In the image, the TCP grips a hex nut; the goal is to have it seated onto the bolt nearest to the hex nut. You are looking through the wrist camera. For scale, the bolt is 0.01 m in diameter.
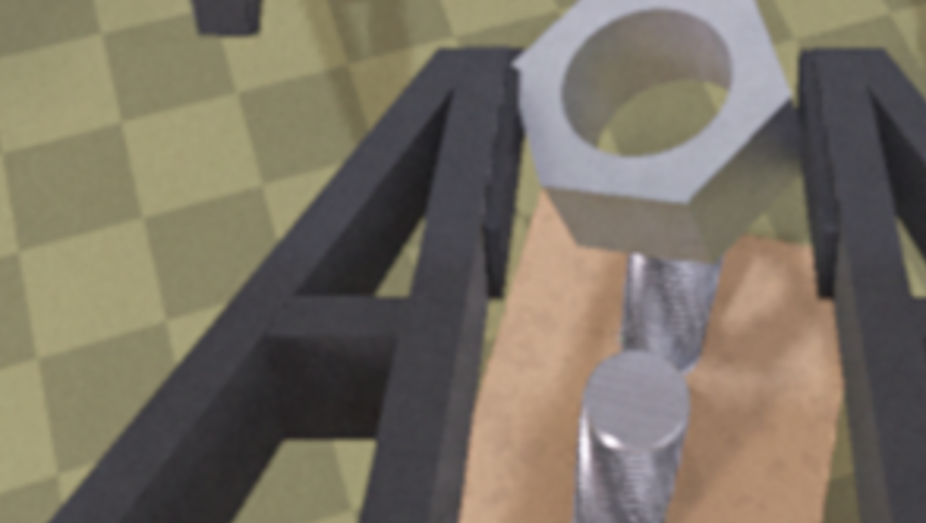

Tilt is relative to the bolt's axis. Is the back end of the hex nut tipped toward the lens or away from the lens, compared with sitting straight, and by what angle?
Toward the lens, 3°

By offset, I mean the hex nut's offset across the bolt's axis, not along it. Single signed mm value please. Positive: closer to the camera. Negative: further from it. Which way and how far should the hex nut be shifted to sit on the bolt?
-1.2

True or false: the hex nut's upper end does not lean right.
true

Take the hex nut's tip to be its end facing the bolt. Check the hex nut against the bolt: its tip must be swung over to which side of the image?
Left

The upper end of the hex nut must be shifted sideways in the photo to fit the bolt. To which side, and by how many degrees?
Right, 17°
